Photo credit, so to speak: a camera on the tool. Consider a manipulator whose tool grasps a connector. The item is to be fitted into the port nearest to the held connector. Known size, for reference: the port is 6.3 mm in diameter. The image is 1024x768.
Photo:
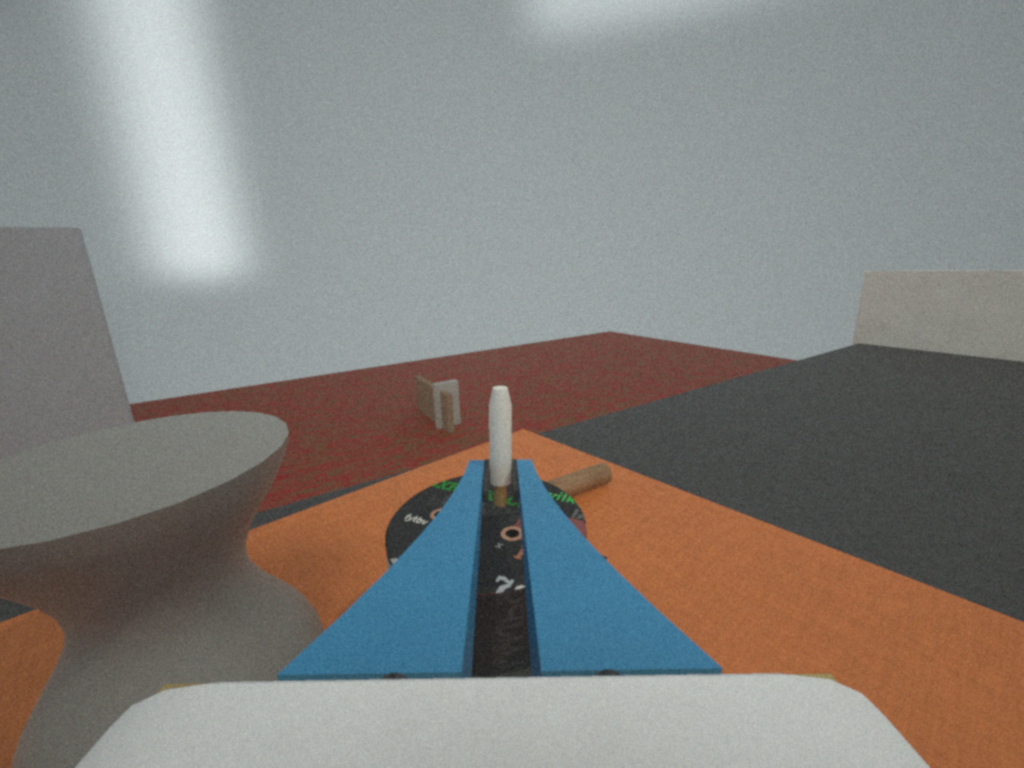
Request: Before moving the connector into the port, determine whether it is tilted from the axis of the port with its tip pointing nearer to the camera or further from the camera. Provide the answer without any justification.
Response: nearer

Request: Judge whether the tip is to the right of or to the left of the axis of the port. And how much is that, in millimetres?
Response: 4 mm left

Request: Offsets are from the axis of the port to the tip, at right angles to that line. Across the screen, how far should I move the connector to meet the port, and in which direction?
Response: 4 mm to the right

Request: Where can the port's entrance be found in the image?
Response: (512, 533)

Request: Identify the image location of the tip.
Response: (500, 505)

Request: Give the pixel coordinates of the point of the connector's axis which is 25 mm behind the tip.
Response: (500, 449)

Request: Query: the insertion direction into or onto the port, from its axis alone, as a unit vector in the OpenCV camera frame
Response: [0.04, 0.97, 0.25]

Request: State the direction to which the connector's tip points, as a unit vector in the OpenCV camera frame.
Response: [0.00, 0.97, 0.22]

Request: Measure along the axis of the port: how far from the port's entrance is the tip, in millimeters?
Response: 14 mm

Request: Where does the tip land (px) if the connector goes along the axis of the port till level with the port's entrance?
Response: (502, 533)

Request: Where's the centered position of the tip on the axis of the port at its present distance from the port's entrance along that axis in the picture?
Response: (511, 505)
